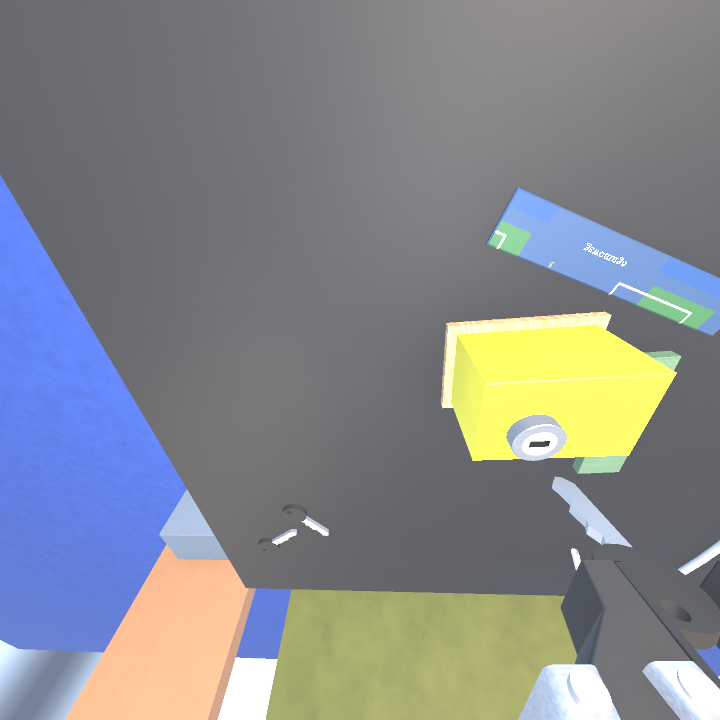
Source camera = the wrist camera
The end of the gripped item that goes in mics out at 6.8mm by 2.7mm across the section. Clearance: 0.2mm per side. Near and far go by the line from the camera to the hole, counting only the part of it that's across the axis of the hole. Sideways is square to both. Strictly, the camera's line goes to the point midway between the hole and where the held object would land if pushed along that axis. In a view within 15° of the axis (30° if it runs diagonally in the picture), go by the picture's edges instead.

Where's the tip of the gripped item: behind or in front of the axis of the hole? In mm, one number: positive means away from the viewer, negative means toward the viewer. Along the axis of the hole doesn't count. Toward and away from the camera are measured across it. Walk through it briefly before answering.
Tip at (557, 480), hole at (539, 444)
Gap along the axis ≈ 13.7 mm
Pushed straight in, it lands at (537, 449)
Its miss has a component of 4.1 px away from the viewer
Scale that way ≈ 1.76 px/mm
Offset = 4.1 / 1.76 = 2.3 mm
=> 2.3
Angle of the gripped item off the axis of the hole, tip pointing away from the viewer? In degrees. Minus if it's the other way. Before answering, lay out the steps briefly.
If it were straight, the gripped item would be seen about 59° from end-on
It's seen about 40° from end-on
Its rear end leans 59 - 40 = 19° toward the viewer, so its tip points away from the viewer
=> 19
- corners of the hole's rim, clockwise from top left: (530, 441), (550, 440), (548, 446), (528, 447)
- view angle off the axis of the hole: 54°
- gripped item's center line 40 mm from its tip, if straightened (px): (657, 638)
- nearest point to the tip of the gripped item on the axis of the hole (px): (559, 475)
